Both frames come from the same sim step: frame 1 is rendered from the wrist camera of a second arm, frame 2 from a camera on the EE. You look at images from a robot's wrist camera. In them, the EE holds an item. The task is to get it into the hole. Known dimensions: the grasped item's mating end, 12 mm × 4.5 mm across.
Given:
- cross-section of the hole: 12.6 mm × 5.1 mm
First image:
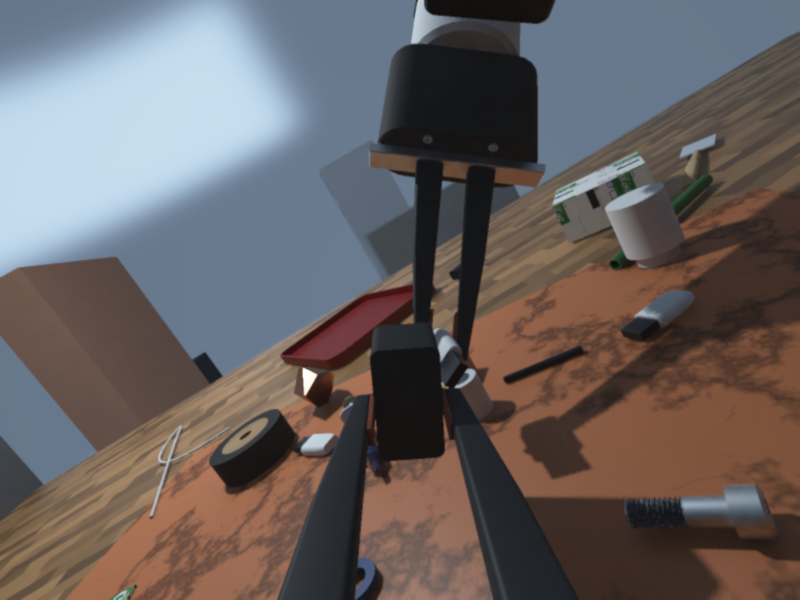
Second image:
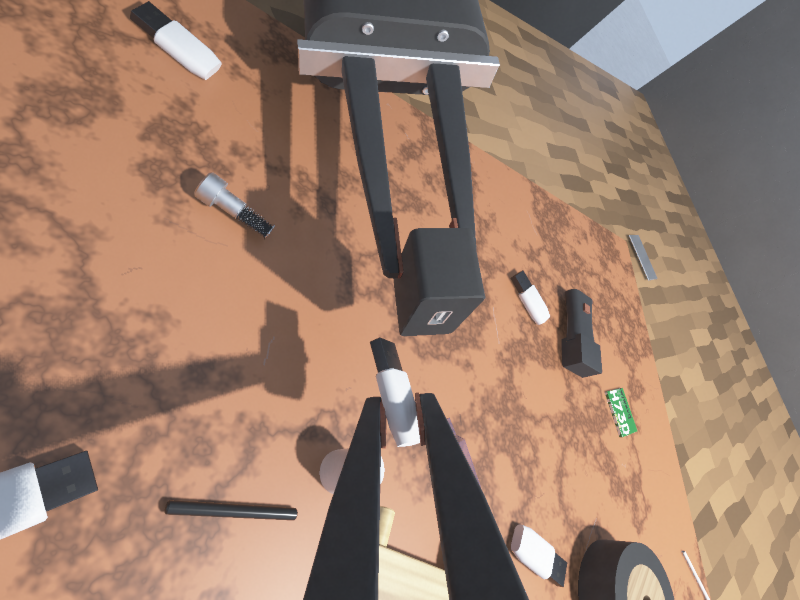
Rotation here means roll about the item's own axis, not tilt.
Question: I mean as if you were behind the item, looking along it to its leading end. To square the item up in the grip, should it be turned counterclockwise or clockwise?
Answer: Clockwise
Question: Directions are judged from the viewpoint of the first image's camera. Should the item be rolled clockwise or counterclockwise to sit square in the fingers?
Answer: Counterclockwise
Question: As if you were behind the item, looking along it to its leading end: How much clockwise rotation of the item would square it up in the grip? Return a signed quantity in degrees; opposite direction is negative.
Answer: +25
